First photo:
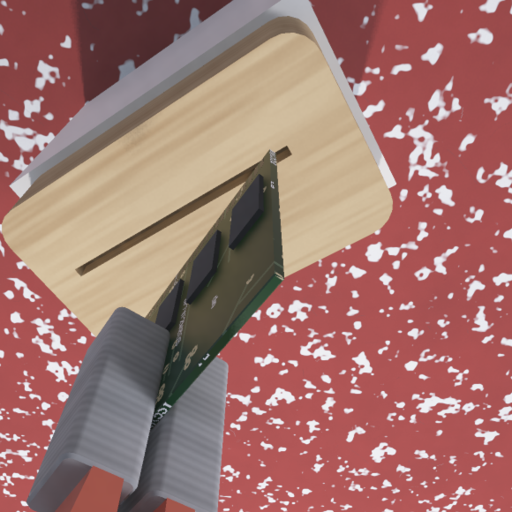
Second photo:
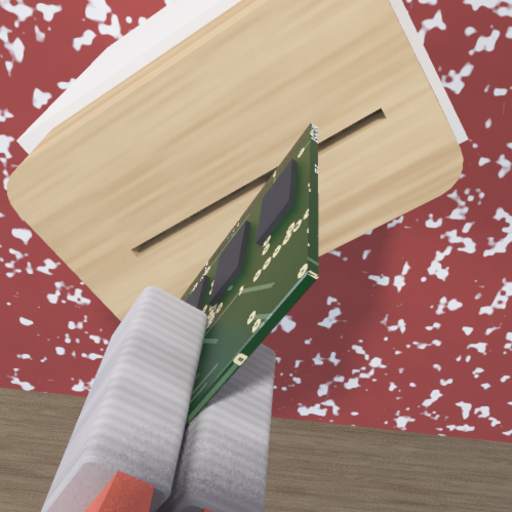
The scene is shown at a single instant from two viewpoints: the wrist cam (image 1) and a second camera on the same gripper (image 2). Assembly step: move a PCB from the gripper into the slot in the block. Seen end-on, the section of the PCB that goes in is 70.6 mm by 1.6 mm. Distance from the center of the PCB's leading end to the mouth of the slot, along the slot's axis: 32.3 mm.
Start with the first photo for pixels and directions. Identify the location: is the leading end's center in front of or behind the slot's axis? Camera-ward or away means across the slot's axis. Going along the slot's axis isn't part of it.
In front

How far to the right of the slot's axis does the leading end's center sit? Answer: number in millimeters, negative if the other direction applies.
4.7

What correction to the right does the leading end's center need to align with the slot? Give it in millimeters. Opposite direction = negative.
-4.7

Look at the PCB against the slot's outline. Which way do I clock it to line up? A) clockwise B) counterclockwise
A

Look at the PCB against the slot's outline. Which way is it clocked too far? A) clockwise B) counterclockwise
B
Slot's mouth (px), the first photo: (175, 216)
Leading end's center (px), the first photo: (180, 274)
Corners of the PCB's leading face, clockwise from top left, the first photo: (265, 154), (271, 158), (115, 367), (110, 364)
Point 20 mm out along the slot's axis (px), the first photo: (165, 251)
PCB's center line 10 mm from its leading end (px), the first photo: (175, 299)
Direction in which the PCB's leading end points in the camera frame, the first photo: [0.02, -0.59, 0.81]
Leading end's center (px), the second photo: (210, 263)
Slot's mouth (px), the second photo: (249, 188)
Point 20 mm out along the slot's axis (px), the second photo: (242, 230)
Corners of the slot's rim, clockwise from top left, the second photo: (131, 249), (379, 108), (385, 119), (138, 257)
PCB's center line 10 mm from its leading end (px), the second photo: (203, 292)
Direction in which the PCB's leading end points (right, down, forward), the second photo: [0.02, -0.58, 0.81]
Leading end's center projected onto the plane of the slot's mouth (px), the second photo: (228, 191)
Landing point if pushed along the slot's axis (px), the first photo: (194, 213)

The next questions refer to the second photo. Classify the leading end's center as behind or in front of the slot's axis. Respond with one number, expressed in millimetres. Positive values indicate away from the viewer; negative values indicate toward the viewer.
2.0
